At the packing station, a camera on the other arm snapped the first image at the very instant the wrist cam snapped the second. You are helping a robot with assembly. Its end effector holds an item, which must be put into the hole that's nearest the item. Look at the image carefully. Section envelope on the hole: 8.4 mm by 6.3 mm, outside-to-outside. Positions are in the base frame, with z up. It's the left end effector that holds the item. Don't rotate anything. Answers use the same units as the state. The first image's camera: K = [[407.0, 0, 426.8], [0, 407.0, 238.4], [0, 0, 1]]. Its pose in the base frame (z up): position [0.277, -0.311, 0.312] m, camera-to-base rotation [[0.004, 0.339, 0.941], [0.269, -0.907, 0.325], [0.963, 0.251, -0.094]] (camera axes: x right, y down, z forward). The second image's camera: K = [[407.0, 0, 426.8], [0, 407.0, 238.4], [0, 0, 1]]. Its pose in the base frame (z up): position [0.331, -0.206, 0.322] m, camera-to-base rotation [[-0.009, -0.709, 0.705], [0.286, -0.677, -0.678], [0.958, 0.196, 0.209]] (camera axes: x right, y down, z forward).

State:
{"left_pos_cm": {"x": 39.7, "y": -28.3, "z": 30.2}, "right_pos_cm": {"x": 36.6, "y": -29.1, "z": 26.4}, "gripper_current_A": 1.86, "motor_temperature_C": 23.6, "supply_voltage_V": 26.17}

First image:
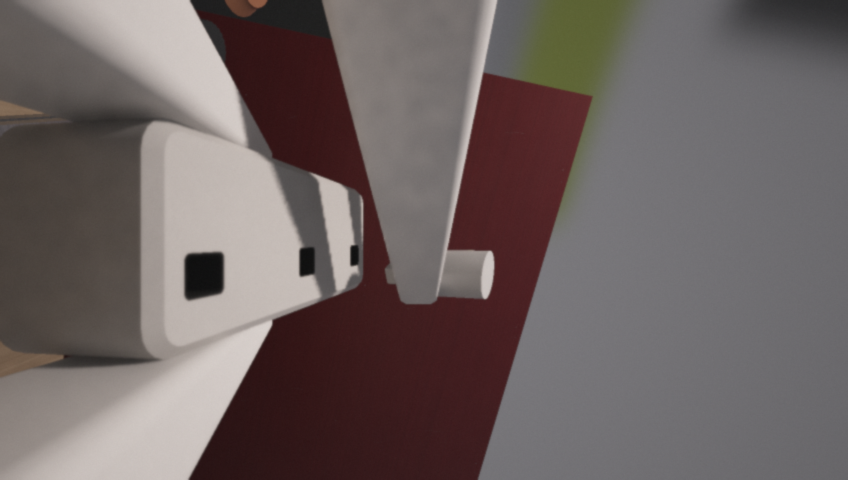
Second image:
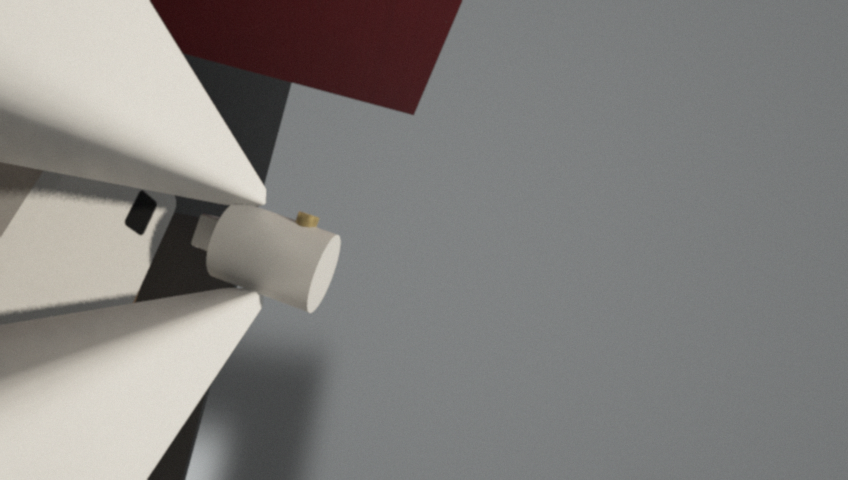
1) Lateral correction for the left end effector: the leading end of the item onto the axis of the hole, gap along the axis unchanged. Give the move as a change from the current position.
{"x": -0.1, "y": 0.4, "z": -0.1}
